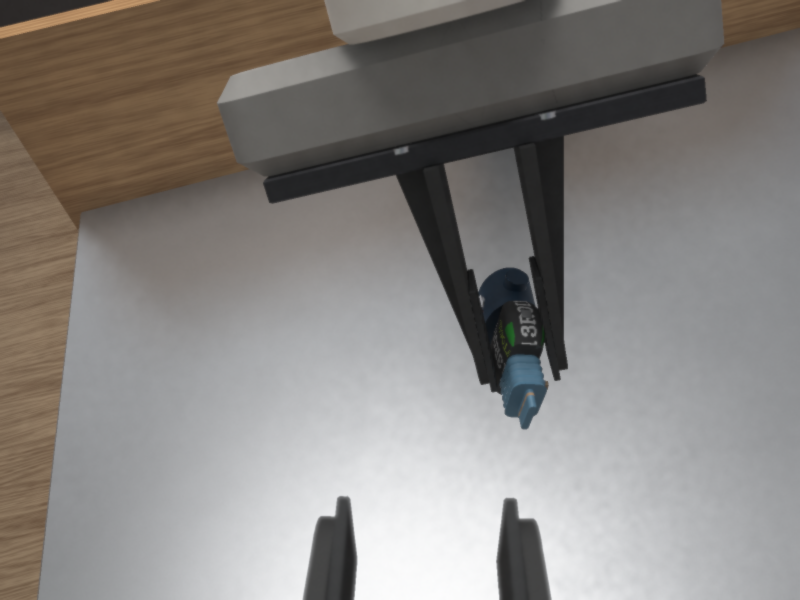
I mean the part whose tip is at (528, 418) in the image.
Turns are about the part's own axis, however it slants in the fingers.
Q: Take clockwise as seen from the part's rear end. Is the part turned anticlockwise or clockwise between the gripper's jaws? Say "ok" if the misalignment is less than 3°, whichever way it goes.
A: anticlockwise
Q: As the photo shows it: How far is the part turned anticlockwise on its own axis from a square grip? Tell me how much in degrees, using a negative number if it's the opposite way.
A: -21
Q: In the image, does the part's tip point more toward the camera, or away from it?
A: toward
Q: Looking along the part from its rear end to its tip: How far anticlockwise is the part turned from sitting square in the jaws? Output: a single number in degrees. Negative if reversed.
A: 21
